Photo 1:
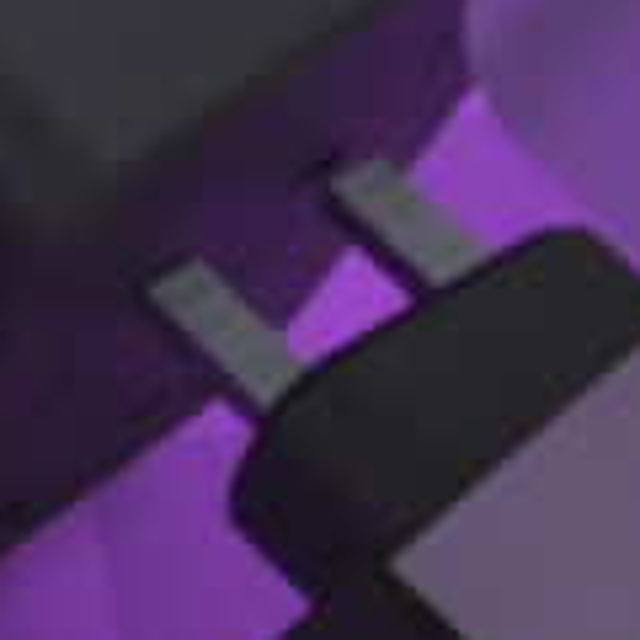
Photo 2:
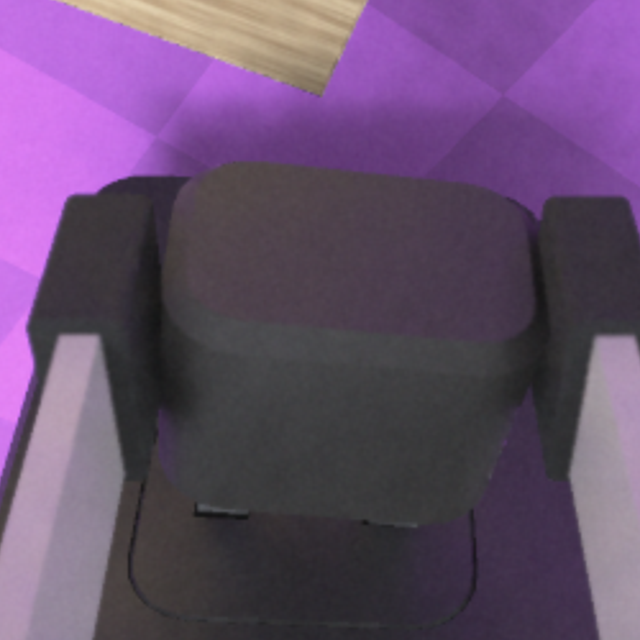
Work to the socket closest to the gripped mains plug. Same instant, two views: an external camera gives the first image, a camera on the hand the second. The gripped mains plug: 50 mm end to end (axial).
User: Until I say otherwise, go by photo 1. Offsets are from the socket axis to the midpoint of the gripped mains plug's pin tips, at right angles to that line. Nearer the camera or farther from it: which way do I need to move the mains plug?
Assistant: Farther from it.
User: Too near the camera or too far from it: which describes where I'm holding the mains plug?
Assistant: Too near the camera.
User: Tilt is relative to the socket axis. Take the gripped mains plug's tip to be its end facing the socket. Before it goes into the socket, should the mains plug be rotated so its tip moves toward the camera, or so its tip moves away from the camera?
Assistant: It should be rotated so its tip moves toward the camera.
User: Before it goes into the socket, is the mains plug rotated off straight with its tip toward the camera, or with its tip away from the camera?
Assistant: It's rotated with its tip away from the camera.
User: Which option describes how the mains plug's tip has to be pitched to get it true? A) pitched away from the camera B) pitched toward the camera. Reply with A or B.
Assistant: B
